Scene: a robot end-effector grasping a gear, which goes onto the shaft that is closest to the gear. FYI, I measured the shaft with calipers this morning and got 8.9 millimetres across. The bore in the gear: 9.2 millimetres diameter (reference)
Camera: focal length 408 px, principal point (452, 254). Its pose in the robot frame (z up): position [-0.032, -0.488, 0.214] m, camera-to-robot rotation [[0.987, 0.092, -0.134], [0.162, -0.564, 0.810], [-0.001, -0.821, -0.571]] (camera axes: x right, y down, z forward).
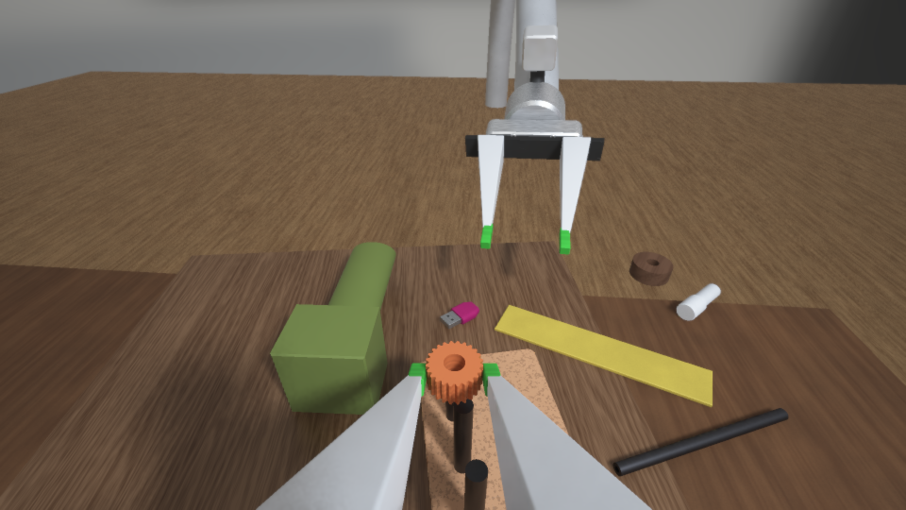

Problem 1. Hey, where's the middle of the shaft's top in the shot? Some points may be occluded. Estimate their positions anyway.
(463, 405)
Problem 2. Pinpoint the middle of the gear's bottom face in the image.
(454, 380)
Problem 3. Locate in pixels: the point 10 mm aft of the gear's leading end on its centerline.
(454, 364)
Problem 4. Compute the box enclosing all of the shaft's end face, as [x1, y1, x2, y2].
[453, 396, 473, 413]
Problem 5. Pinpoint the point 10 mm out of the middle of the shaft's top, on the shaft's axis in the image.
(463, 390)
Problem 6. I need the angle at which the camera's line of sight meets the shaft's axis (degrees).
35 deg
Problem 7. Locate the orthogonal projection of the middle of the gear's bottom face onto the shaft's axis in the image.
(464, 384)
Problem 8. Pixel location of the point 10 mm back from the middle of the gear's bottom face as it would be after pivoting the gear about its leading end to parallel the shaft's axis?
(454, 364)
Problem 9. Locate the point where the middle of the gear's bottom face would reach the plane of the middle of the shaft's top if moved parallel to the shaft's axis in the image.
(454, 401)
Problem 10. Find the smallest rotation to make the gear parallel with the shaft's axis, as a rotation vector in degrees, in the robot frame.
[0, 0, 0]
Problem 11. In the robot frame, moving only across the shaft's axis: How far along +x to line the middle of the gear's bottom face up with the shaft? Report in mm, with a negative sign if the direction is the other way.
4.4
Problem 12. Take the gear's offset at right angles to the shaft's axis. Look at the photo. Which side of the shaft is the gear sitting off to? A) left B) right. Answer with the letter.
A
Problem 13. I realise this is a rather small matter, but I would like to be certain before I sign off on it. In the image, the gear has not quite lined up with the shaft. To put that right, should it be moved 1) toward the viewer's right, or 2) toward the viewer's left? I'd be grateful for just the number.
1
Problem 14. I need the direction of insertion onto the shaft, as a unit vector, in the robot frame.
[0.00, 0.00, -1.00]
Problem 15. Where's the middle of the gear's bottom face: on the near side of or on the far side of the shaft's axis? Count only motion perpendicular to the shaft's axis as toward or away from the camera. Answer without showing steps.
far side
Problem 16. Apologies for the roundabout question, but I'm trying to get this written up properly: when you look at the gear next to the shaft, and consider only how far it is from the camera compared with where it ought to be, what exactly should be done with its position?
Move it closer to the camera
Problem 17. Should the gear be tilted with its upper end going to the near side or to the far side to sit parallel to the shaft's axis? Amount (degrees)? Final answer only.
0 deg
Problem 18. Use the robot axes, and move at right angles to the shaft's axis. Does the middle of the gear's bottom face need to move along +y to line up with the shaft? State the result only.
no
